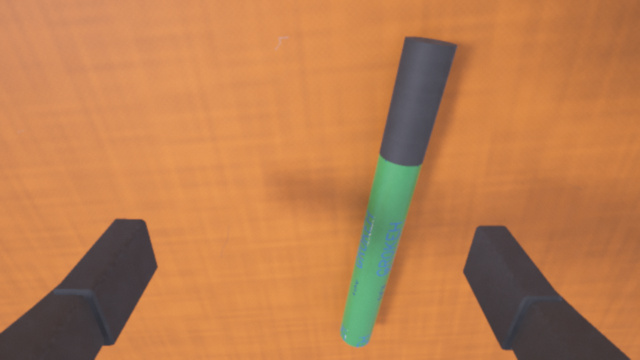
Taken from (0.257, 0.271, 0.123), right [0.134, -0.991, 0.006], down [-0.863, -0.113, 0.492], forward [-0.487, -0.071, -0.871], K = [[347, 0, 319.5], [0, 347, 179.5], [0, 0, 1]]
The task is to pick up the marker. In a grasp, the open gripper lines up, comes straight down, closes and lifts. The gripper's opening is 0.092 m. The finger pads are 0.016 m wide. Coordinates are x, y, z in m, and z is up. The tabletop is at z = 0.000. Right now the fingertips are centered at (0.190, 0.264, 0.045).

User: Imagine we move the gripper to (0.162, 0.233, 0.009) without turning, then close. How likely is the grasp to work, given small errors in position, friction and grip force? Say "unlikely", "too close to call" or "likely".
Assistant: too close to call

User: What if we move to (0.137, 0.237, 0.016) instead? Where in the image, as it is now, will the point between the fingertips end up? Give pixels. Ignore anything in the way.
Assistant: (358, 301)

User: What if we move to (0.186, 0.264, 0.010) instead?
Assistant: (311, 196)

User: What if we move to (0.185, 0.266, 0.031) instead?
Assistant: (303, 229)

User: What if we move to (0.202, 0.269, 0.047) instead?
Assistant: (299, 217)

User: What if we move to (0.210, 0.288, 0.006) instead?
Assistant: (253, 126)

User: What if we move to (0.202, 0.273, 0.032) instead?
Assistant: (288, 188)

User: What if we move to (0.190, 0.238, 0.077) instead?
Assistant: (427, 358)

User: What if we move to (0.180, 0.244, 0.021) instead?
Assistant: (363, 230)
